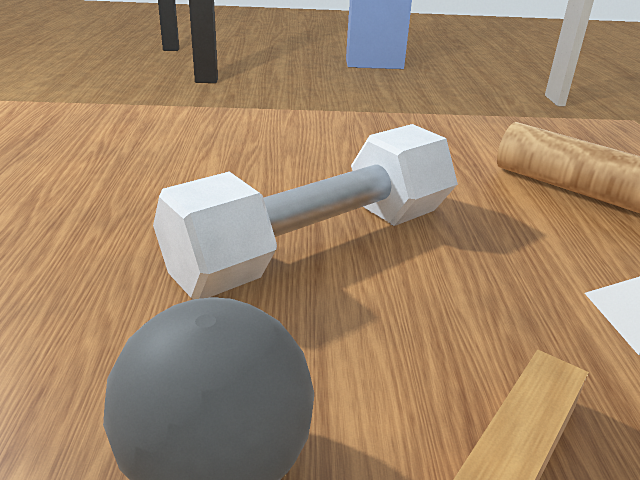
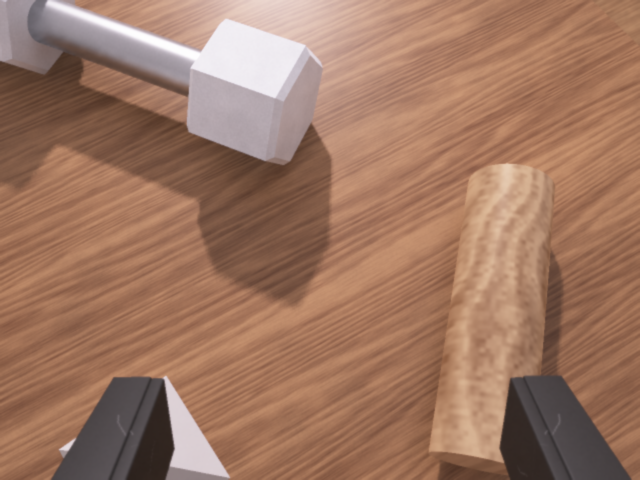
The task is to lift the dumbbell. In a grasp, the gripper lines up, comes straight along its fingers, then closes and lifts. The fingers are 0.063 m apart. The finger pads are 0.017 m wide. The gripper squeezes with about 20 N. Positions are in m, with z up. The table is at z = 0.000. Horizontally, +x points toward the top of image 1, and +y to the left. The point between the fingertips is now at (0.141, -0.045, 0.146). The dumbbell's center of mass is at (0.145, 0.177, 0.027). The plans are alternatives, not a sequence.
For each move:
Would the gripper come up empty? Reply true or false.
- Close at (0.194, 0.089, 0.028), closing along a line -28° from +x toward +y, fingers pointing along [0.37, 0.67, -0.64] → true
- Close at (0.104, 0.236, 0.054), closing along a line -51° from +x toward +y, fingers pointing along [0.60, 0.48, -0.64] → true
